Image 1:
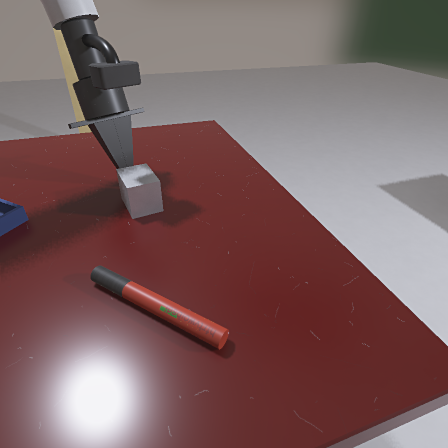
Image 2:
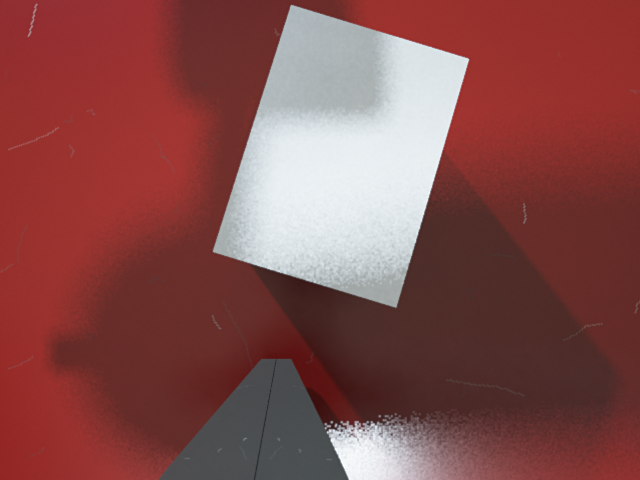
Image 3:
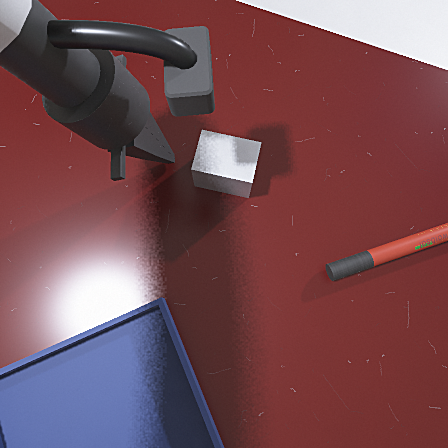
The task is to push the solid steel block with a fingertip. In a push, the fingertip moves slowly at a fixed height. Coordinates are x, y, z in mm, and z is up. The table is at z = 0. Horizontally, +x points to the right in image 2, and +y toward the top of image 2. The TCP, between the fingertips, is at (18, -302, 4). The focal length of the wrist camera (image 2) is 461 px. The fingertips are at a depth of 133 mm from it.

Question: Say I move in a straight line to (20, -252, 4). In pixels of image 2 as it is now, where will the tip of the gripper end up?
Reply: (281, 194)

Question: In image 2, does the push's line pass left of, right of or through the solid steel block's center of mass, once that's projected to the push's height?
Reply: Left of it

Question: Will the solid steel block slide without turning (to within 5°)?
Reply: No.

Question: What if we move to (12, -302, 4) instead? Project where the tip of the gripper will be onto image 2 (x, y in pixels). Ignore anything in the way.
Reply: (255, 367)

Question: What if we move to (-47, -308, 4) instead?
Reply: (48, 388)

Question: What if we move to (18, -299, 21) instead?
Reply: (271, 368)
